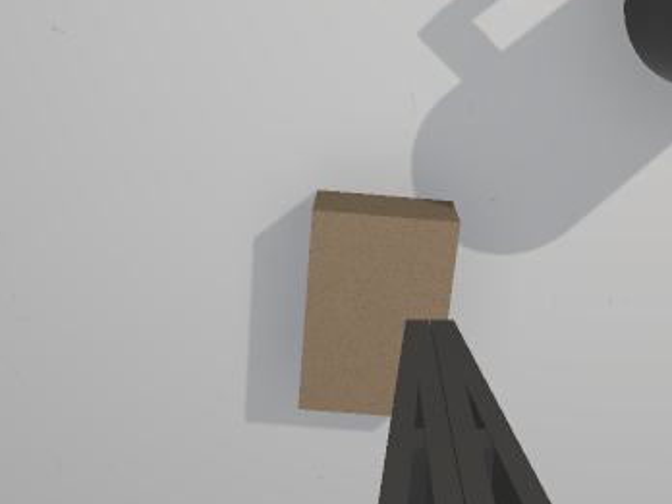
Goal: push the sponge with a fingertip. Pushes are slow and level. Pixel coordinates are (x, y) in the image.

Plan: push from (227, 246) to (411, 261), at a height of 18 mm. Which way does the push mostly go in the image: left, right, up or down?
right

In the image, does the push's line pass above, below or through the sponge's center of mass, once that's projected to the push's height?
Above it

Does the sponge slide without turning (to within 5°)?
No
